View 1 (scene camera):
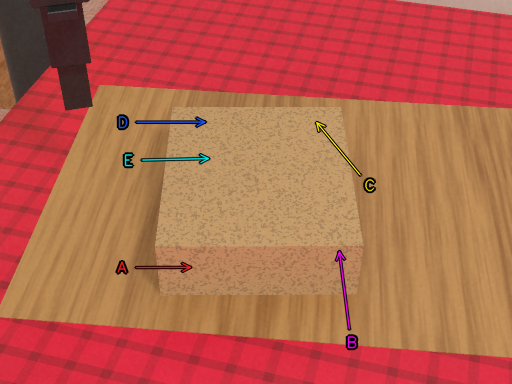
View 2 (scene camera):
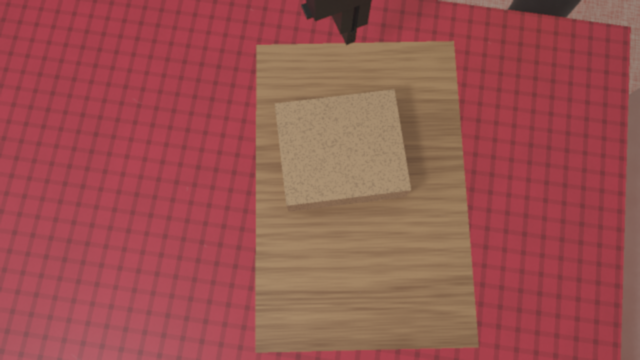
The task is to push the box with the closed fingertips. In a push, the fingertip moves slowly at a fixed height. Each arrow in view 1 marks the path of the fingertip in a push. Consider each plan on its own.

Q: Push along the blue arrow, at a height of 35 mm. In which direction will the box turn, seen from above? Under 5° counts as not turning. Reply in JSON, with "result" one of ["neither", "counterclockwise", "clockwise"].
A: {"result": "clockwise"}

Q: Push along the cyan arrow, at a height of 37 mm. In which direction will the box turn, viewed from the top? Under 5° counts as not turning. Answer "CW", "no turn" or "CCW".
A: CW
